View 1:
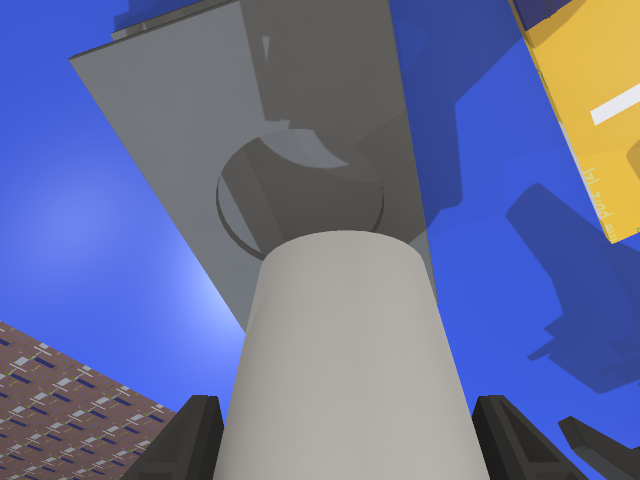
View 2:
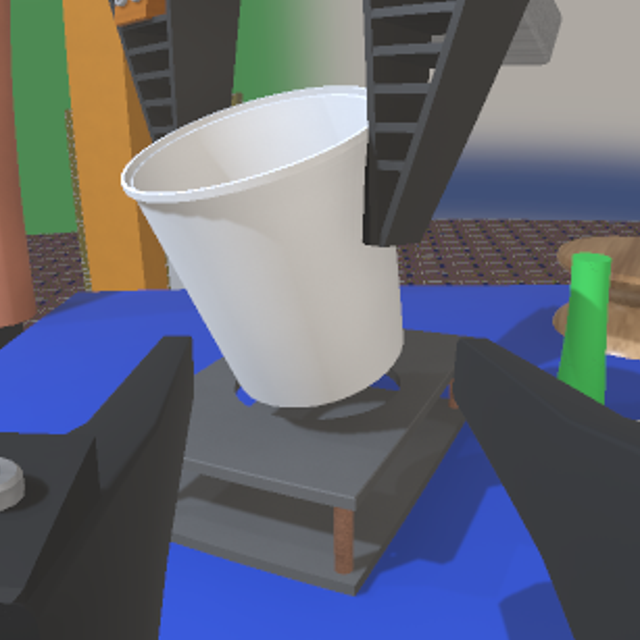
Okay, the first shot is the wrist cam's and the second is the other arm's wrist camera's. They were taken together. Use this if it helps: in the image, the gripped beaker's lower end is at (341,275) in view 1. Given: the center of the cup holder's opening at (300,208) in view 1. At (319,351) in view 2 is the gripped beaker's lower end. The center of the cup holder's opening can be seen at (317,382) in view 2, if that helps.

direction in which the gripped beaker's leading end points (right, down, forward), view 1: [0.00, -0.84, 0.54]
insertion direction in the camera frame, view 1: [0.00, -0.63, 0.78]
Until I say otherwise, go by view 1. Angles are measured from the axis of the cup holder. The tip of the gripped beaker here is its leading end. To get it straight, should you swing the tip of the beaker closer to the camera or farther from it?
farther
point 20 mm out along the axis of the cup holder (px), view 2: (315,323)
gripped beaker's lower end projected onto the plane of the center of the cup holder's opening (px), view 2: (320,406)
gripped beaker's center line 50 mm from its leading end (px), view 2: (270,194)
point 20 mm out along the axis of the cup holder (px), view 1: (297,248)
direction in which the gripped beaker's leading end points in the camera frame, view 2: [0.28, 0.81, 0.52]
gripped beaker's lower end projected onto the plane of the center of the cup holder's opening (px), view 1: (339,239)
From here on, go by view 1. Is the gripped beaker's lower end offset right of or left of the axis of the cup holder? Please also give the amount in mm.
right, 13 mm
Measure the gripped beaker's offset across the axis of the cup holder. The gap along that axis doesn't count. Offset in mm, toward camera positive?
-13 mm
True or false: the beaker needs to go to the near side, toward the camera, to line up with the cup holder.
True
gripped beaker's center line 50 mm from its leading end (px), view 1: (348,462)
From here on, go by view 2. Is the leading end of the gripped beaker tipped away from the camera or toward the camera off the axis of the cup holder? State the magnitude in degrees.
away, 13.7°
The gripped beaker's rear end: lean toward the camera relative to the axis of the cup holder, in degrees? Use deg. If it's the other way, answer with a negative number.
13.7
